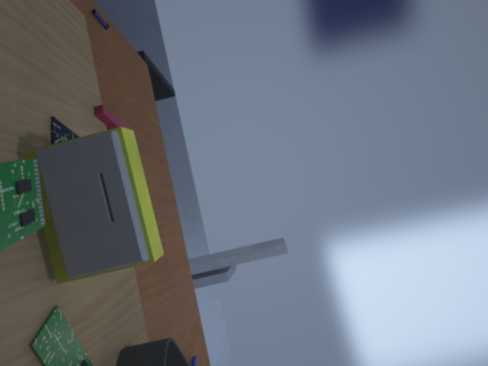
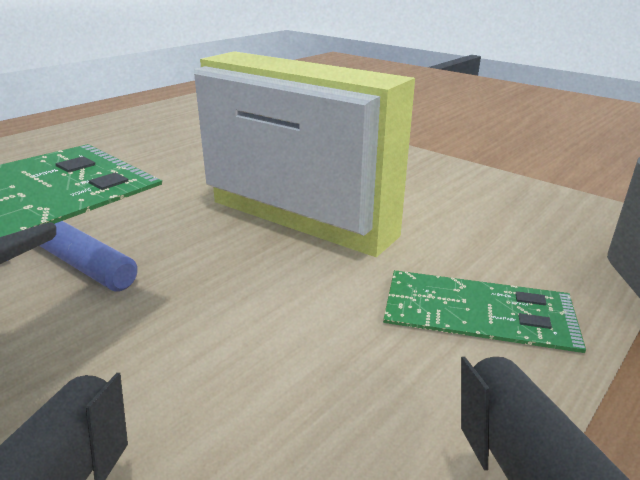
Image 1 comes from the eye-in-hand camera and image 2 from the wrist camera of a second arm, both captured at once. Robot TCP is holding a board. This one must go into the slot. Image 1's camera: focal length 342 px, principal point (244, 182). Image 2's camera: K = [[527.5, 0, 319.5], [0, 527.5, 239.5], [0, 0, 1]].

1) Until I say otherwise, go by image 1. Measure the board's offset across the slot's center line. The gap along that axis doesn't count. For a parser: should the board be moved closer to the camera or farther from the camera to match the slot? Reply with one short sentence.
It should be moved closer to the camera.
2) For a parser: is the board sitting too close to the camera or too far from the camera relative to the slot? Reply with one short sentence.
It is too far from the camera.
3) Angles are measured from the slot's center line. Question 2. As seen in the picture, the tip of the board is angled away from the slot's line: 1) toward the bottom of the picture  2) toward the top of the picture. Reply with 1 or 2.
2
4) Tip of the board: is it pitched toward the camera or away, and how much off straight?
Away, 7°
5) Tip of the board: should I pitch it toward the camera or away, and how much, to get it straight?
Toward, 7°
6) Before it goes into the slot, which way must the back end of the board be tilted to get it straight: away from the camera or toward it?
The back end must be tilted 7° away from the camera.
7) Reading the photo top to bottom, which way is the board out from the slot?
Toward the top
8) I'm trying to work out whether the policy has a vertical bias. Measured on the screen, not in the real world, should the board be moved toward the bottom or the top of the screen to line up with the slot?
Bottom
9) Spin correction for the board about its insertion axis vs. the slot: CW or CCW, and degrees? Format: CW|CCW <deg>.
CCW 12
